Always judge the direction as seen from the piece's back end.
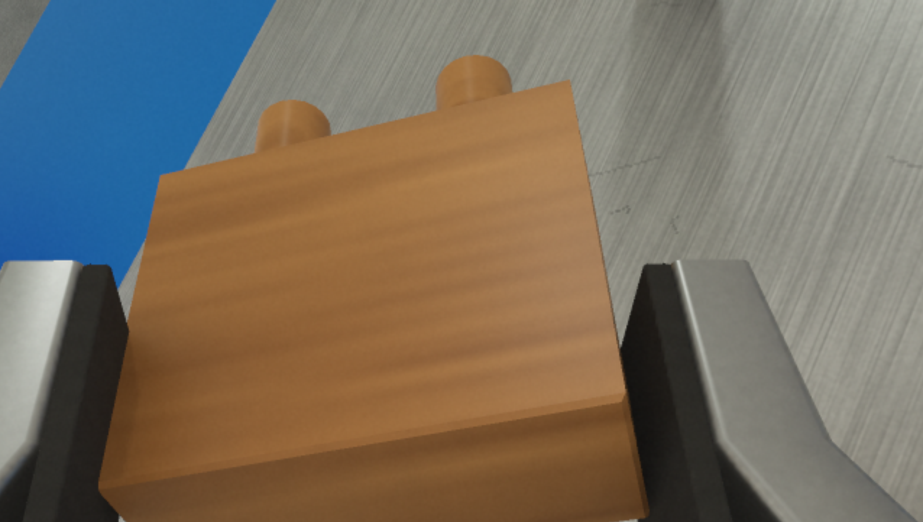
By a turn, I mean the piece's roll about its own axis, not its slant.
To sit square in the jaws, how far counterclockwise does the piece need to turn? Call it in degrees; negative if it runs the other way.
-17

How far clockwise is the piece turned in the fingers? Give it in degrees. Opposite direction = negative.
-17
